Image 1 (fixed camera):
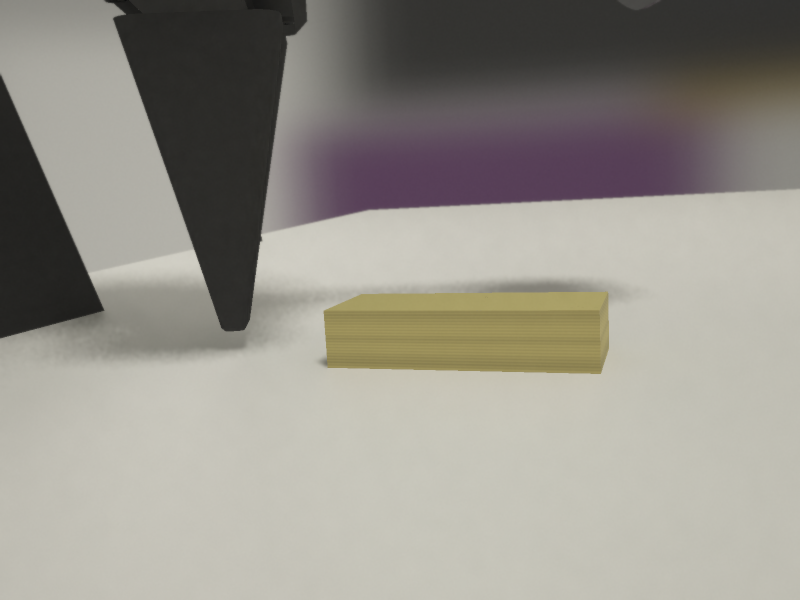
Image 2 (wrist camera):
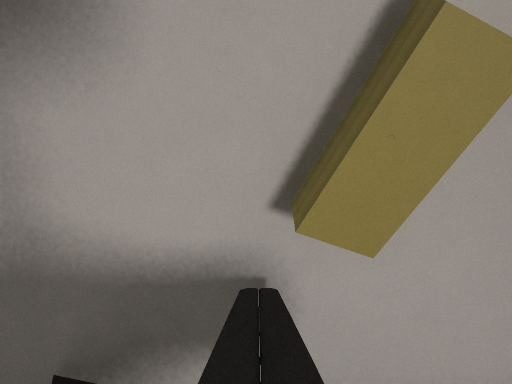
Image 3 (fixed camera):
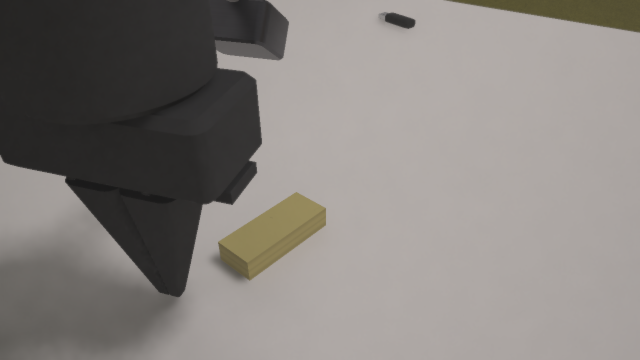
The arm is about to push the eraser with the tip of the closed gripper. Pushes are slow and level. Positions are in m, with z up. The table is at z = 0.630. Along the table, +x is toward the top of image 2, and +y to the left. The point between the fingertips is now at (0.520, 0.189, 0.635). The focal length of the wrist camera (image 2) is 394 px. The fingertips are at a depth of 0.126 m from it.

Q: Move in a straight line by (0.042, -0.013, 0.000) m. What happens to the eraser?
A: It slides, and turns clockwise by about 10° (seen from above).
